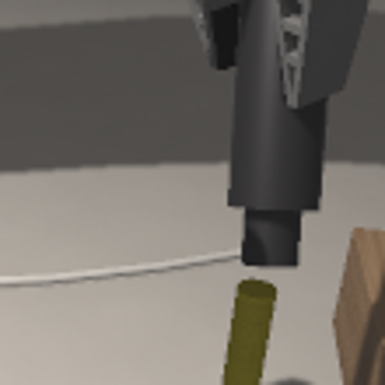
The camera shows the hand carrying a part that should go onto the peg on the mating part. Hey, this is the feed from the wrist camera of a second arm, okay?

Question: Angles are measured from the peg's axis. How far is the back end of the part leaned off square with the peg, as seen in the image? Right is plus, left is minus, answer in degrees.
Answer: -6°
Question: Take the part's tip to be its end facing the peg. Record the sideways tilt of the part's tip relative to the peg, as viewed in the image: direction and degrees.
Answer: Right, 6°
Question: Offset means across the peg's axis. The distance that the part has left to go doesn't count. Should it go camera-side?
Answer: No.
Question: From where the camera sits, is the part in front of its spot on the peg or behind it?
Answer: in front
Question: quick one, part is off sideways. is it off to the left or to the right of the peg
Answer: to the right
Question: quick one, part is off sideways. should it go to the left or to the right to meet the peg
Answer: to the left
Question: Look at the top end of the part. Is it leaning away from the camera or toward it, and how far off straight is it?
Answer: Away from the camera, 22 degrees
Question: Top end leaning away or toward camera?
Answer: away
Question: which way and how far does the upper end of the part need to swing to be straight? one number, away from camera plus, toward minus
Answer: -22°
